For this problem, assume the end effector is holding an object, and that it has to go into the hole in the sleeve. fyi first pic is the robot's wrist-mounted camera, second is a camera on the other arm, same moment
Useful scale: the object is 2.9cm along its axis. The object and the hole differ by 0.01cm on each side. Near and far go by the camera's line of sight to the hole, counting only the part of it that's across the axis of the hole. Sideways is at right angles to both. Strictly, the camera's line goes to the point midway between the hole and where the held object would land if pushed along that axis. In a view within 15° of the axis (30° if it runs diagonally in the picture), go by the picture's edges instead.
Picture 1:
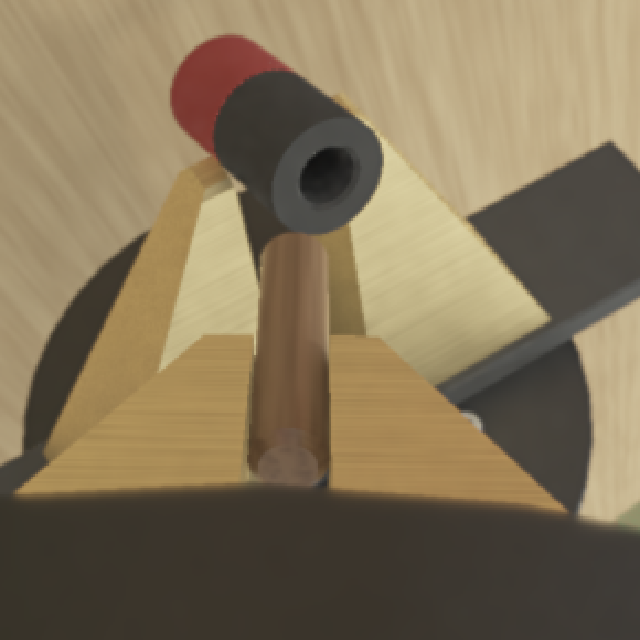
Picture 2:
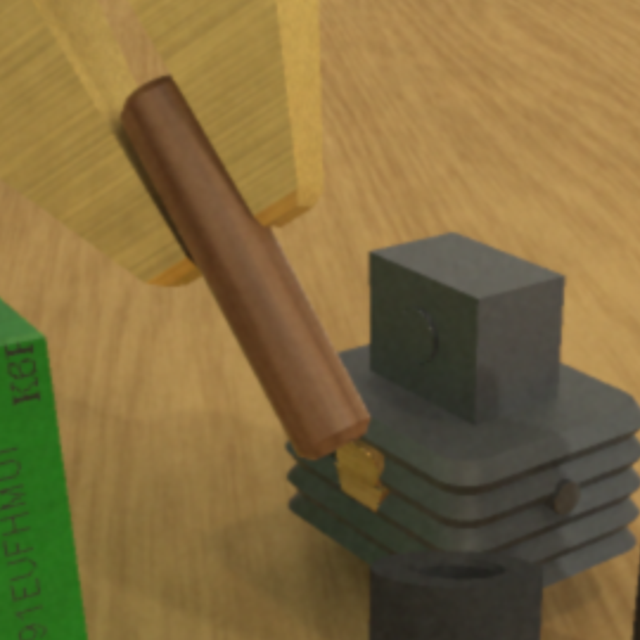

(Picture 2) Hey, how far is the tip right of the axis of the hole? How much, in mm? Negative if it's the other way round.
-9

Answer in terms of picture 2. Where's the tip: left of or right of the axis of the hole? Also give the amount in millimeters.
9 mm left
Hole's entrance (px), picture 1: [329, 177]
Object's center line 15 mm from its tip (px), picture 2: [243, 264]
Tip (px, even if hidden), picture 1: [294, 255]
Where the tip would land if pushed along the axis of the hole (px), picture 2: [337, 562]
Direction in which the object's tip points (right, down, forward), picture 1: [0.01, -0.52, 0.85]

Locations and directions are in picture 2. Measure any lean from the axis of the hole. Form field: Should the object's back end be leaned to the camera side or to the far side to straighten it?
The back end should be leaned 9° to the camera side.

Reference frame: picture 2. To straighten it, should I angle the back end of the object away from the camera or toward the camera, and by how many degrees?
Toward the camera, 9 degrees
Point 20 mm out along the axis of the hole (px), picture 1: [444, 273]
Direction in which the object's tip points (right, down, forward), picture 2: [0.46, 0.88, 0.07]
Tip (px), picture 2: [339, 446]
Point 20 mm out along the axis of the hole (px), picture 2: [465, 296]
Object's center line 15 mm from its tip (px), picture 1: [291, 353]
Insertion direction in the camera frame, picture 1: [-0.50, -0.45, 0.74]

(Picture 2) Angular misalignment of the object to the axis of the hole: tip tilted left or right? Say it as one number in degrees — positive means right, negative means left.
29

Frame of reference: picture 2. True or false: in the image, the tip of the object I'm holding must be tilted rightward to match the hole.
False

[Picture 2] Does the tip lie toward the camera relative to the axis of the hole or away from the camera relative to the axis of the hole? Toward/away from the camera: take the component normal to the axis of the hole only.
Away

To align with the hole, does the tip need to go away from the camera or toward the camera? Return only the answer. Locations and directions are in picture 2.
Toward
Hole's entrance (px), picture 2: [456, 568]
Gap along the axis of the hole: 9 mm
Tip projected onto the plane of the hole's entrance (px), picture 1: [250, 213]

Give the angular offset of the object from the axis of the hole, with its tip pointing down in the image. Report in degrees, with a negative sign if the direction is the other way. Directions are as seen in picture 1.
-23

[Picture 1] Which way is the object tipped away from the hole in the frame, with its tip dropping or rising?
rising
